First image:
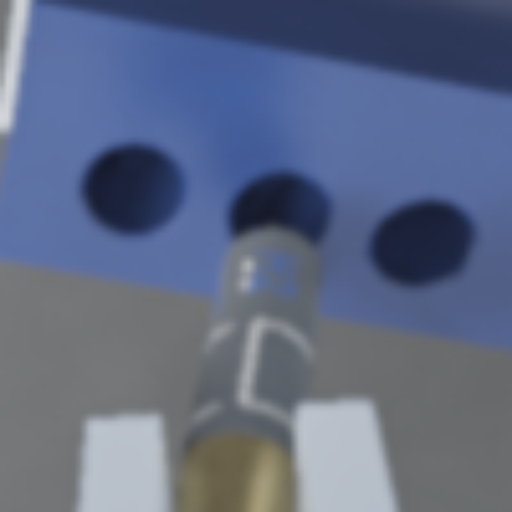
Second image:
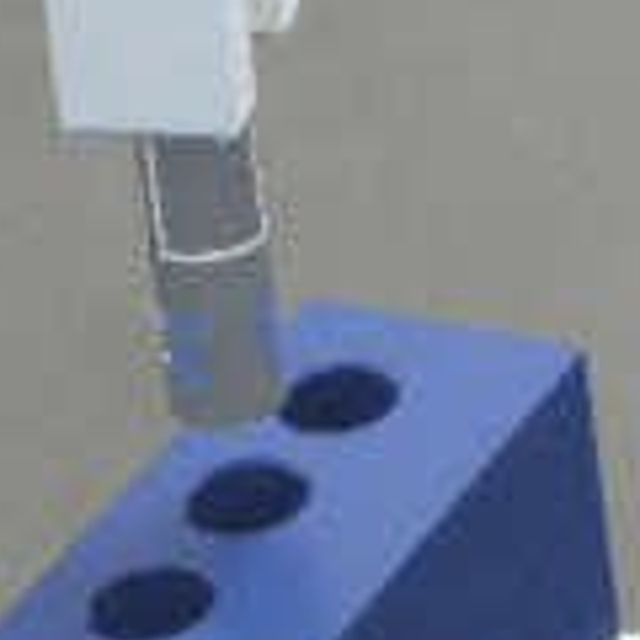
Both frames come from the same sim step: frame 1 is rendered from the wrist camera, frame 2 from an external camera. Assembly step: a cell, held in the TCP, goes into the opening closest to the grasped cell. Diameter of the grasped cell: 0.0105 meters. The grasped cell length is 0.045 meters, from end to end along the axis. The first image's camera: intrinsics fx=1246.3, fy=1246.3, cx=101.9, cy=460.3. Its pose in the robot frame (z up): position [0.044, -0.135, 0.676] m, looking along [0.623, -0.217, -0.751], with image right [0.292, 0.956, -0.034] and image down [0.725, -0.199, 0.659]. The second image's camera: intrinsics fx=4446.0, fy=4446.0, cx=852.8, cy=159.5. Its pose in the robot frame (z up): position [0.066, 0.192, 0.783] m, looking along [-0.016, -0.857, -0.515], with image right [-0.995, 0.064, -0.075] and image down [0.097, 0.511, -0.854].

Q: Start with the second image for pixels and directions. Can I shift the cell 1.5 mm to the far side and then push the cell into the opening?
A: No. That move goes the wrong way. Tilt the cell's tail end 3 deg left and 9 deg to the near side, pivoting on its tip. Shift the cell 1.5 mm to the near side. Then guide it straight in.
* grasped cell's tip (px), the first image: (272, 269)
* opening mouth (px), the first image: (280, 220)
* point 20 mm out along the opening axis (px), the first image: (294, 324)
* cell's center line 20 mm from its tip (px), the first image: (253, 387)
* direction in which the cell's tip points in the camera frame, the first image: [0.19, -0.67, 0.72]
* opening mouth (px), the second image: (246, 495)
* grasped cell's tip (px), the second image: (229, 405)
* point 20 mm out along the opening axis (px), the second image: (213, 311)
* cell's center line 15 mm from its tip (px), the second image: (209, 252)
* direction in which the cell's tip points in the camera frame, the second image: [0.06, 0.92, 0.38]
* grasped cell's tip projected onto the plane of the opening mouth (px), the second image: (243, 486)
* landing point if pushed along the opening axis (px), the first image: (267, 226)
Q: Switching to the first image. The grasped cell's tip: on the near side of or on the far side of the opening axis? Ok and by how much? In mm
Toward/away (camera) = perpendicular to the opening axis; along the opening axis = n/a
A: 0.4 mm to the far side
